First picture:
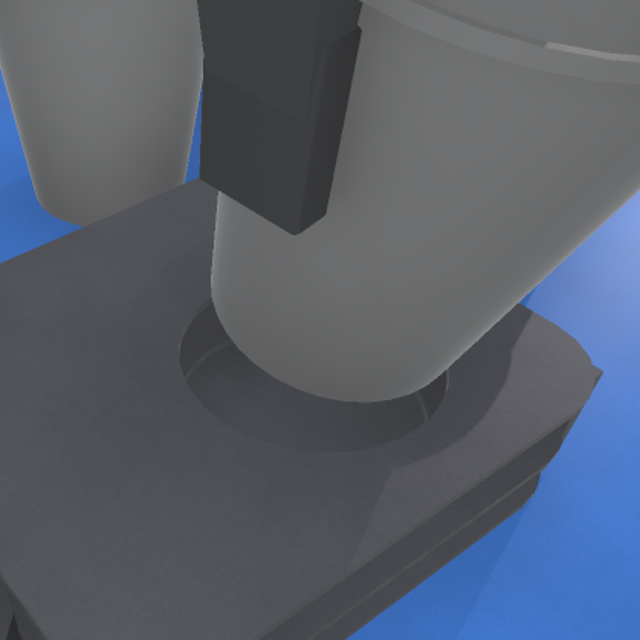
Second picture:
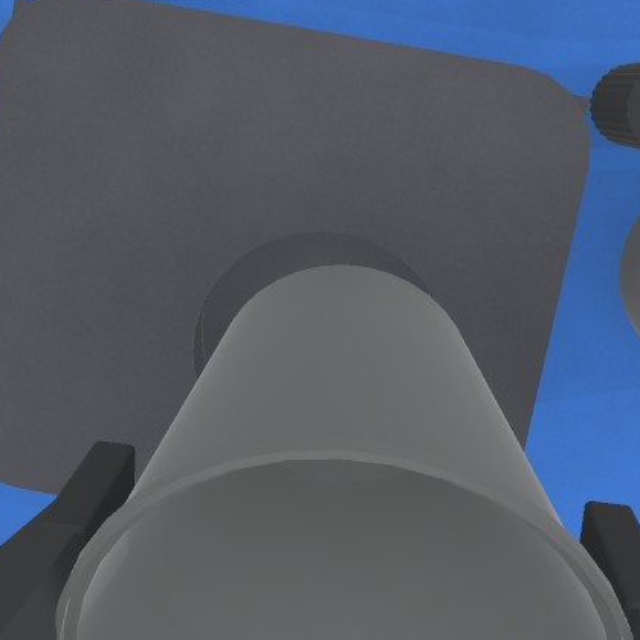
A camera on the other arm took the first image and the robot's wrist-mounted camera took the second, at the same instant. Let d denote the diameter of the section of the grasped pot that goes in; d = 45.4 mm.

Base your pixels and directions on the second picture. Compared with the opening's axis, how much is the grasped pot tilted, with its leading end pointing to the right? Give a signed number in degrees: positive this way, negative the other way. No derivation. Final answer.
+3
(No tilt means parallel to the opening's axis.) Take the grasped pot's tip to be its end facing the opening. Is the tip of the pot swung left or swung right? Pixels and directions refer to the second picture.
It's swung right.
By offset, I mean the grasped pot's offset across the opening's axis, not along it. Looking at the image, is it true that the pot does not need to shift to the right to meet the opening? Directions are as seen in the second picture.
Yes
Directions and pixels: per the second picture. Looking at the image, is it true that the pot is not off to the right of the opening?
No
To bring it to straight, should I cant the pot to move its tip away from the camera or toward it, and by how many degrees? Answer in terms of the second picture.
Tip away from the camera, 12°
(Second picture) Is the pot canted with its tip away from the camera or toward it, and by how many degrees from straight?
Tip toward the camera, 12°
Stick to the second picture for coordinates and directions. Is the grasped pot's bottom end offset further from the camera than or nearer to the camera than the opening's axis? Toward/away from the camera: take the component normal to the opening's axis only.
Further
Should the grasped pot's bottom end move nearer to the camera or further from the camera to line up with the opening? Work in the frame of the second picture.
Nearer
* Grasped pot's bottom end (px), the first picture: (335, 297)
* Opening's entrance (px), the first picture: (311, 352)
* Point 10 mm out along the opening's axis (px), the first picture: (319, 310)
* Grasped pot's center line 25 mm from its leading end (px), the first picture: (389, 186)
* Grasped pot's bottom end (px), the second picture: (342, 379)
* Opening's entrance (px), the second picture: (319, 358)
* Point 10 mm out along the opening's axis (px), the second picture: (320, 374)
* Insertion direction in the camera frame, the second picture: [0.06, -0.13, 0.99]
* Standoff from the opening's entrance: 1.09 cm
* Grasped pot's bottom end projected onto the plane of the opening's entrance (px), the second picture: (340, 361)
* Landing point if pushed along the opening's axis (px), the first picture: (326, 343)
